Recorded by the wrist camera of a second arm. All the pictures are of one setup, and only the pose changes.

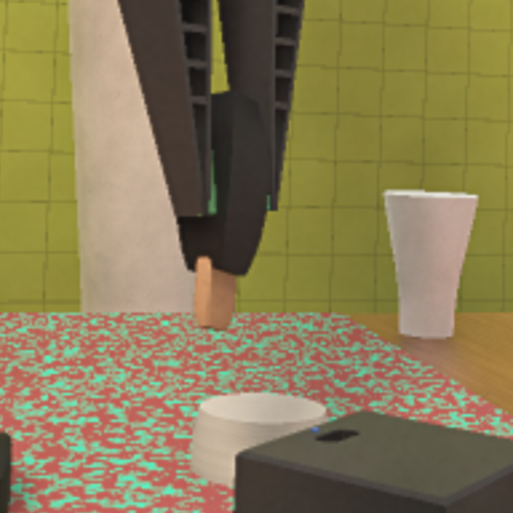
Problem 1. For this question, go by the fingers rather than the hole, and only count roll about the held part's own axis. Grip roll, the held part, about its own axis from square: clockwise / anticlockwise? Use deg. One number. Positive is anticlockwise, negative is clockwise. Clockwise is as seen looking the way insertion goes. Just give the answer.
1

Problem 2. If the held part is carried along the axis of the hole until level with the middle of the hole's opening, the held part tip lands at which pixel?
(208, 428)

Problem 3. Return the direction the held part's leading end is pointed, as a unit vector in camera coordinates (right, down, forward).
[-0.05, 0.94, -0.35]

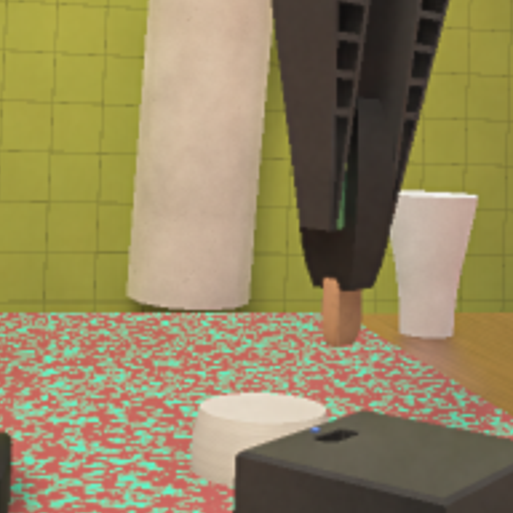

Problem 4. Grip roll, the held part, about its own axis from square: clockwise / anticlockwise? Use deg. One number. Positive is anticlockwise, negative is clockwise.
0

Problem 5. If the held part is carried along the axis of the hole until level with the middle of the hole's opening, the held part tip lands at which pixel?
(337, 435)

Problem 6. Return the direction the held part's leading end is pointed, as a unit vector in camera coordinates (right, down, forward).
[-0.04, 1.00, -0.04]

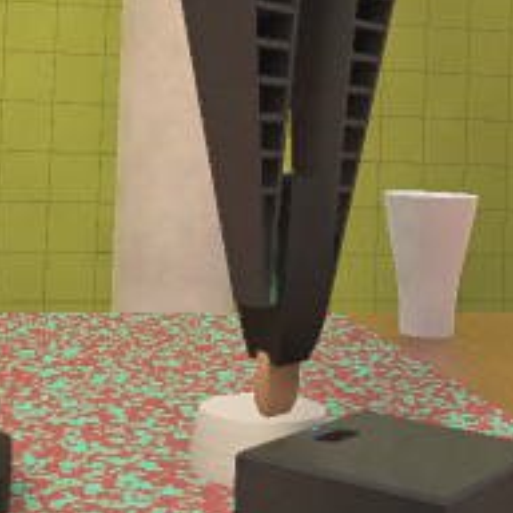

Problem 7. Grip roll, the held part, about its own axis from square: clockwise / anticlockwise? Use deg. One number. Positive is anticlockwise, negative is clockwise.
-9

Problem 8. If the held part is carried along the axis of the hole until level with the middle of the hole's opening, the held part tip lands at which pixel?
(274, 423)

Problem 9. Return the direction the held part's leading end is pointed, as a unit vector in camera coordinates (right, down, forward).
[-0.07, 1.00, 0.03]

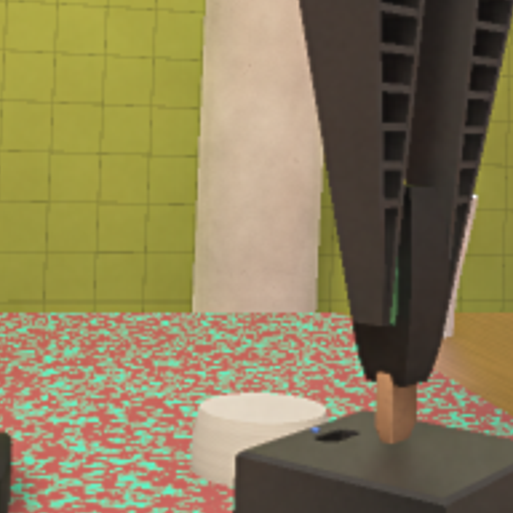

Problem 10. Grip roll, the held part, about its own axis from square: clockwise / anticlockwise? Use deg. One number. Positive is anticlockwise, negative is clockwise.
0

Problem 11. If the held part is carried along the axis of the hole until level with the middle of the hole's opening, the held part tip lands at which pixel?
(394, 445)

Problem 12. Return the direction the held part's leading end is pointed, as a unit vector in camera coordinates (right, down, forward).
[-0.04, 1.00, -0.04]
